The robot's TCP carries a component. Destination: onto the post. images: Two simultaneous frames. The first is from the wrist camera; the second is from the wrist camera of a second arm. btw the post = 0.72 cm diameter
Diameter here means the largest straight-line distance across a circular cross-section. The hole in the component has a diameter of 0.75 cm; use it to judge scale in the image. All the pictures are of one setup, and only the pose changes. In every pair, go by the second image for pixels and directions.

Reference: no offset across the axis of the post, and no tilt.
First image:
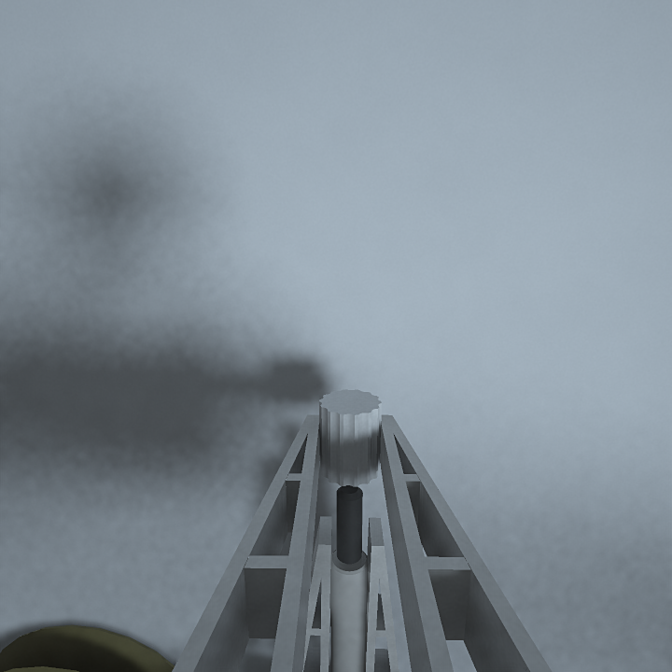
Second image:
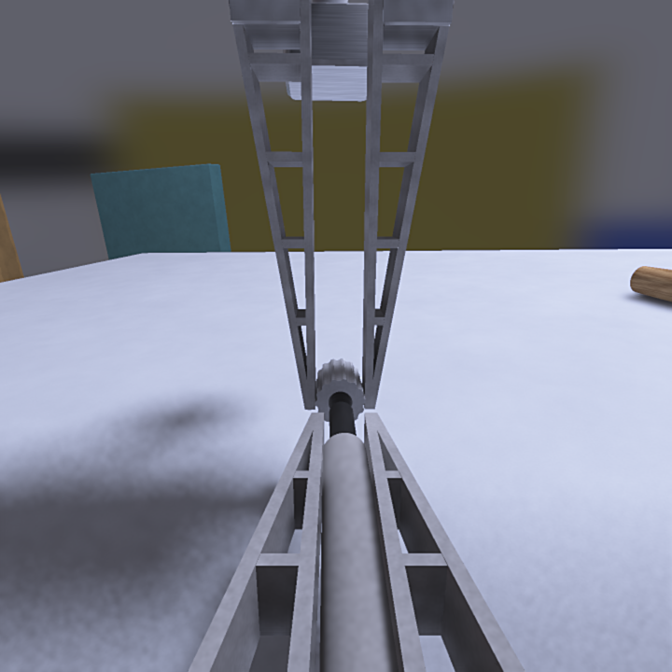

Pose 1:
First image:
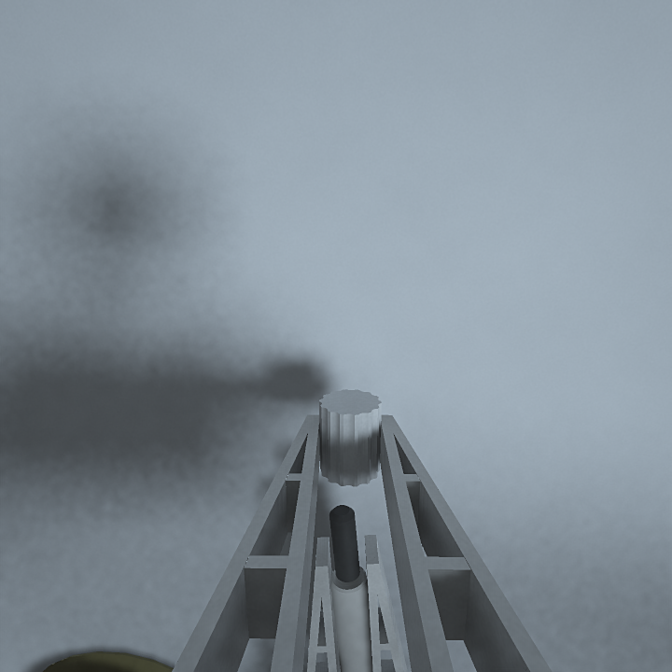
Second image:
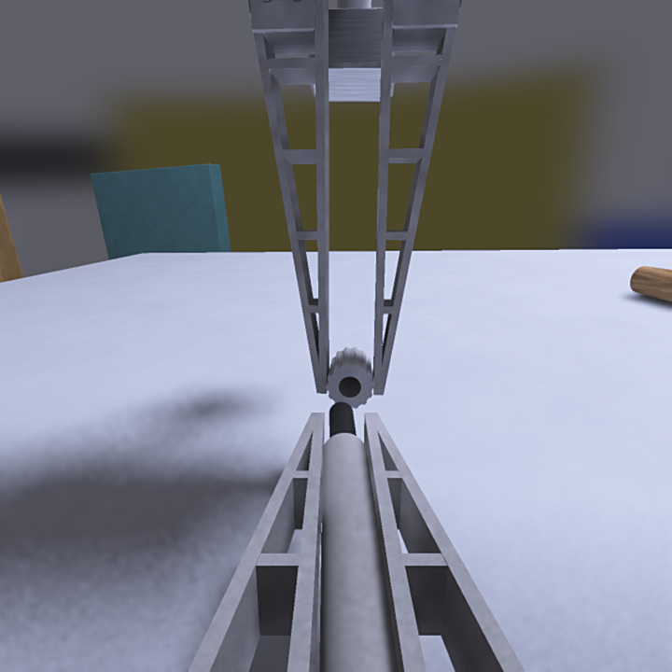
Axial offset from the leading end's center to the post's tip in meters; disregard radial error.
0.014 m

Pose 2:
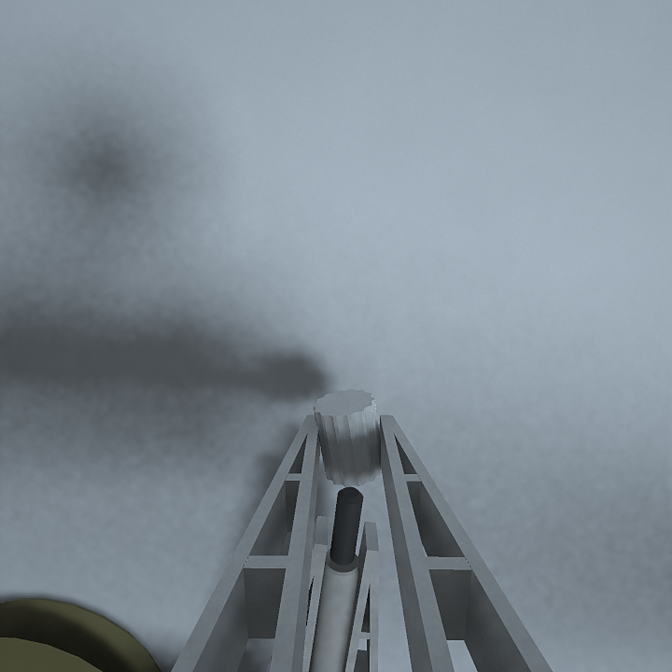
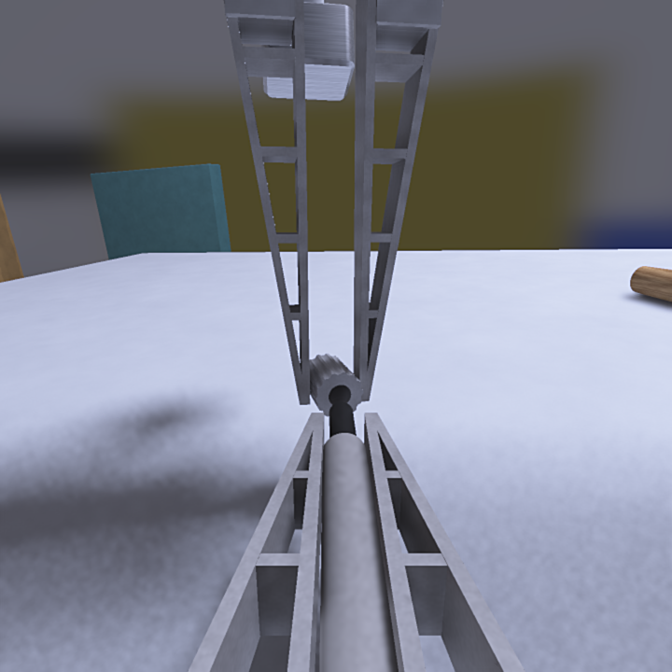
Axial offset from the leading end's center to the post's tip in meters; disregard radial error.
0.008 m

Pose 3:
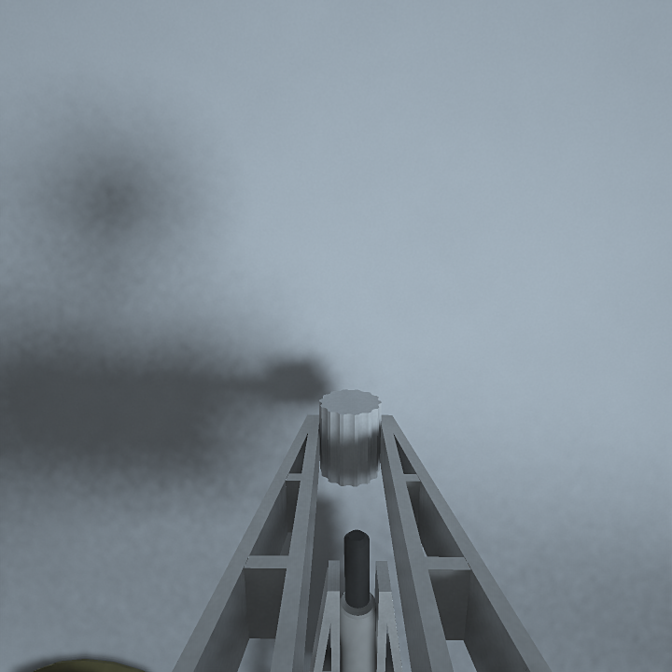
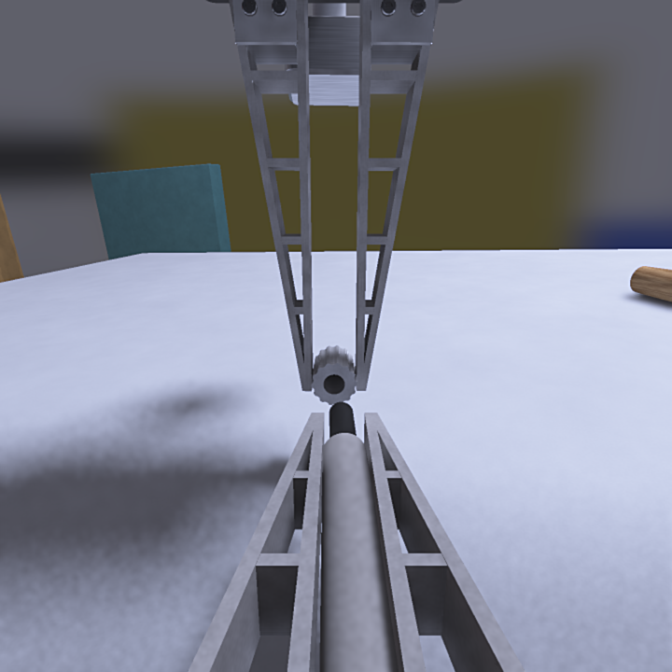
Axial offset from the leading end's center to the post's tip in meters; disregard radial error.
0.021 m
